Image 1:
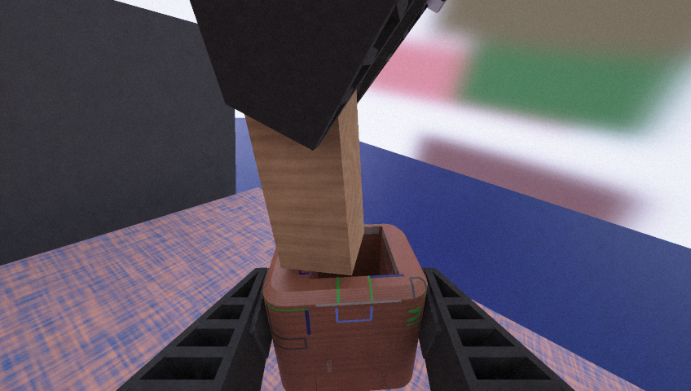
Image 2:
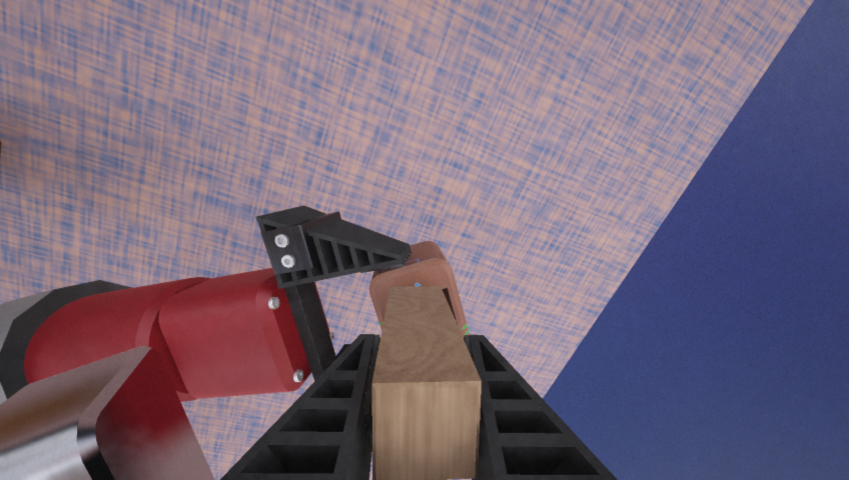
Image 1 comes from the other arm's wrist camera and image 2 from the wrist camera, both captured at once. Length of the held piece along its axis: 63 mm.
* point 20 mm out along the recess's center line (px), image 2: [431, 350]
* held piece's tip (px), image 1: [326, 250]
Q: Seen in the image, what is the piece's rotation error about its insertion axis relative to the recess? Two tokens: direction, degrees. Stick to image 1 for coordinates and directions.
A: clockwise 16
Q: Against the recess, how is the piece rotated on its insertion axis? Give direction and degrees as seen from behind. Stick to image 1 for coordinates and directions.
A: Clockwise 16°
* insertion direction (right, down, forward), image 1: [0.01, 0.91, 0.42]
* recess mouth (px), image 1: [351, 248]
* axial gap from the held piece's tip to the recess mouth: 2 mm
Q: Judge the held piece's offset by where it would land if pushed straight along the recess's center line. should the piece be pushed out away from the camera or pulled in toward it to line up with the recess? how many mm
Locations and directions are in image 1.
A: pushed out away from the camera, 3 mm
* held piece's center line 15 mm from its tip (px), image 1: [320, 204]
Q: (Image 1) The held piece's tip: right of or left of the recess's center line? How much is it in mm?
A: 7 mm left
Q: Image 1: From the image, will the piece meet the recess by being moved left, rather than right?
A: No
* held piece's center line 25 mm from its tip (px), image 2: [417, 338]
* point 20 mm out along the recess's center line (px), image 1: [350, 187]
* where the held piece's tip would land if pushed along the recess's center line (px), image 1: [326, 255]
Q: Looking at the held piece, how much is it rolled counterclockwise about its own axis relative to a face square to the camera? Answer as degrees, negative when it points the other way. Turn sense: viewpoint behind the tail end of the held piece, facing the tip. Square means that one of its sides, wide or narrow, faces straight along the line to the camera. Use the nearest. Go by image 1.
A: -22
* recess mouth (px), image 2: [426, 323]
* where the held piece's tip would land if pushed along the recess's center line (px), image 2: [415, 308]
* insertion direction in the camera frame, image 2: [-0.07, -0.18, 0.98]
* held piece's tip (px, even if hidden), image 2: [415, 309]
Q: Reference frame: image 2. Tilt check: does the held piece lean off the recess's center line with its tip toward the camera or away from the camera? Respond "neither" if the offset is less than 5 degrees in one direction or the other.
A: neither
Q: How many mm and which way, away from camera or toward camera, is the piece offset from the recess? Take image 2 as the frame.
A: 7 mm toward the camera.
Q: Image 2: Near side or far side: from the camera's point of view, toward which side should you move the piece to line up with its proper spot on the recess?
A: Far side
